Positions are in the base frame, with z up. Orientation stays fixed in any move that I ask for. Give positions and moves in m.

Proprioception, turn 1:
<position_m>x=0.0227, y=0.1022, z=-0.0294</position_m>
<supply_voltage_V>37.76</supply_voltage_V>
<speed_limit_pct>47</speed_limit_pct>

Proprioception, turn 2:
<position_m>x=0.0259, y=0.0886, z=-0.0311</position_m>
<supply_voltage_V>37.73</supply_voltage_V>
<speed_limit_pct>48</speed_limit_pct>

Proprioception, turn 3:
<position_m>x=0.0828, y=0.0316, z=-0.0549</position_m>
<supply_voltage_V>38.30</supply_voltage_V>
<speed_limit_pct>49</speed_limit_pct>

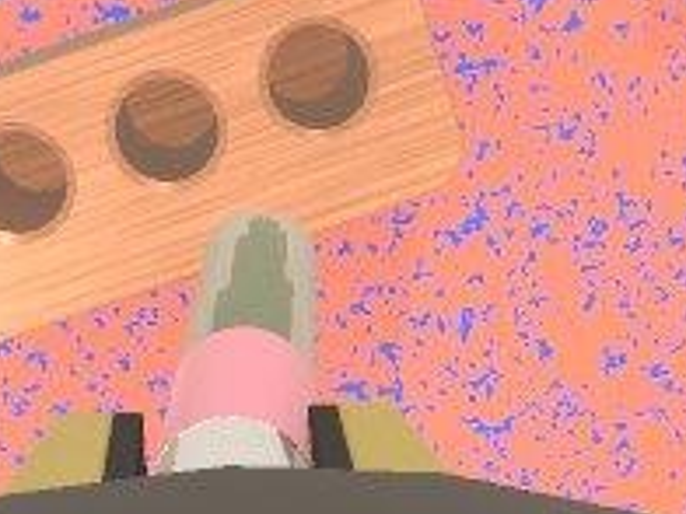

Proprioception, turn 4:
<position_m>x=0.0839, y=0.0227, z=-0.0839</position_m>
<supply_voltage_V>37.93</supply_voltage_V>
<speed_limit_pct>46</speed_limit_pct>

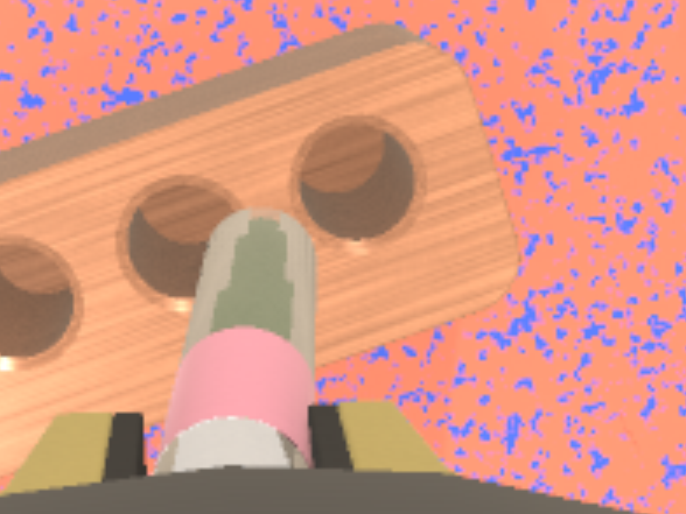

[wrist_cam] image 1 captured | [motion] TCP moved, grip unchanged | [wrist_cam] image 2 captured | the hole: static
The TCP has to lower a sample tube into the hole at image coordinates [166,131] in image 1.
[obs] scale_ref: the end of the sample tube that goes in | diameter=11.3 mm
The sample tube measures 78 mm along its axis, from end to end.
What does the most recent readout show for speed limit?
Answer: 46%
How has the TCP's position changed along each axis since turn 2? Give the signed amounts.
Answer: x=0.0580, y=-0.0659, z=-0.0528
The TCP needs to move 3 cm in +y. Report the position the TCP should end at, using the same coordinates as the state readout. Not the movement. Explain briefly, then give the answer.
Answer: Now at x=0.0839, y=0.0227, z=-0.0839
Move by x=0.0000, y=0.0300, z=0.0000
x: 0.0839 + 0.0000 = 0.0839
y: 0.0227 + 0.0300 = 0.0527
z: -0.0839 + 0.0000 = -0.0839
=> x=0.0839, y=0.0527, z=-0.0839
